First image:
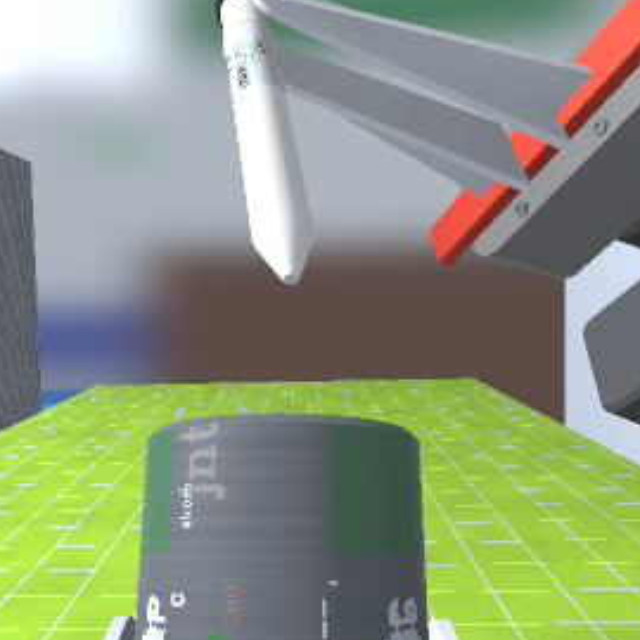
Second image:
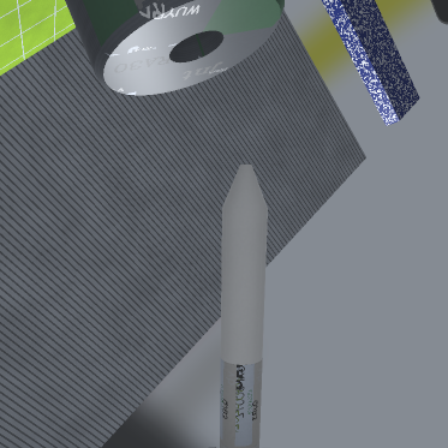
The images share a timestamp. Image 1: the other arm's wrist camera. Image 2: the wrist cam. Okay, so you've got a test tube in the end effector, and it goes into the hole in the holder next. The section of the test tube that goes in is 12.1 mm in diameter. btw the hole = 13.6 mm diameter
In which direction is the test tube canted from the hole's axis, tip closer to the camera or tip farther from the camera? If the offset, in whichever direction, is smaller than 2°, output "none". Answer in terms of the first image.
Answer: Closer

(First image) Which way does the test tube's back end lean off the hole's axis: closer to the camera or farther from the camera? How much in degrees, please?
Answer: Farther, 19.6°

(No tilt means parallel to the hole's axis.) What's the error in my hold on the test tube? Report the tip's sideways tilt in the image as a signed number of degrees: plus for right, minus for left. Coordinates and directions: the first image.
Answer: 7.9°

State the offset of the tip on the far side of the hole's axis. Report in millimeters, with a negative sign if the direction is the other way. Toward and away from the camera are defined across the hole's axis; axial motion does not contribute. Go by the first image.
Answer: -3.3

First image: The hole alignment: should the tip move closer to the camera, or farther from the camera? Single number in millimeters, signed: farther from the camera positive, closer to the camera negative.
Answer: 3.3

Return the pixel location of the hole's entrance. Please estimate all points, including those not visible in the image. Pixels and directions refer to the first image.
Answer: (297, 436)

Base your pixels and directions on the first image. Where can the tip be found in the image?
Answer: (291, 279)

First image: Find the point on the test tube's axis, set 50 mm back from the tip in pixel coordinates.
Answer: (261, 112)

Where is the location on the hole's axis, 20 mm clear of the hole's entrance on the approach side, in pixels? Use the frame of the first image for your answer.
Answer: (298, 328)

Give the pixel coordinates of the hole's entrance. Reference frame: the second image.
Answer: (196, 47)

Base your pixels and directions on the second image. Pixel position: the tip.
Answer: (246, 165)

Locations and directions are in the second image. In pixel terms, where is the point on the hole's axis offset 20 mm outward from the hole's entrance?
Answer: (226, 133)

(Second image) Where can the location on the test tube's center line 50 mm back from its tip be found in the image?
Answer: (241, 347)

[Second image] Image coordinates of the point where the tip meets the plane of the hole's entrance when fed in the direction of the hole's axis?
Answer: (206, 48)

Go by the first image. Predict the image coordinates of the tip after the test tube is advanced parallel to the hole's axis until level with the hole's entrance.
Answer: (290, 433)

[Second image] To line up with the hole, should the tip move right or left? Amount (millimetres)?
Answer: Left, 2.2 mm

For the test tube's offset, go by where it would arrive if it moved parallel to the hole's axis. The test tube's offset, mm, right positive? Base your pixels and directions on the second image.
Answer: 2.2 mm
